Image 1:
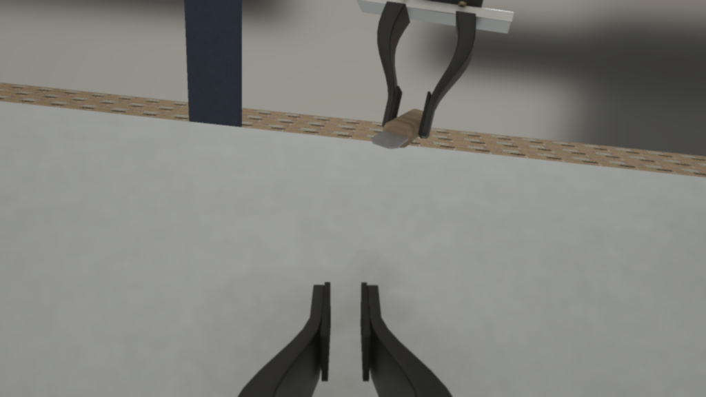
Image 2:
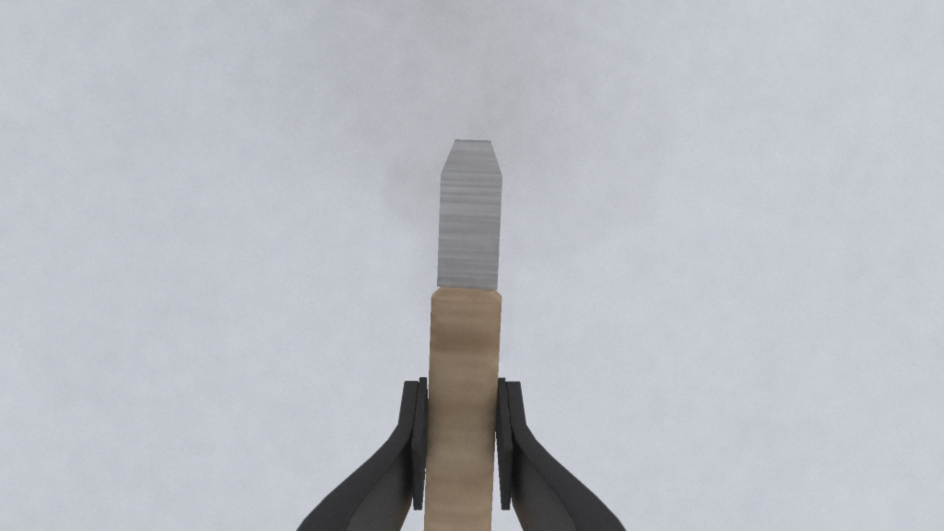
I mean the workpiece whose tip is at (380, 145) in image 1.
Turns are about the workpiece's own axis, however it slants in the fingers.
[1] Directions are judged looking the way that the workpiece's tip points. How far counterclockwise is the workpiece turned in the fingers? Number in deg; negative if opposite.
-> 5.7
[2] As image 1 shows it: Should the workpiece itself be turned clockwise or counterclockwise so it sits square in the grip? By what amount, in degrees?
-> Counterclockwise, 5.7°
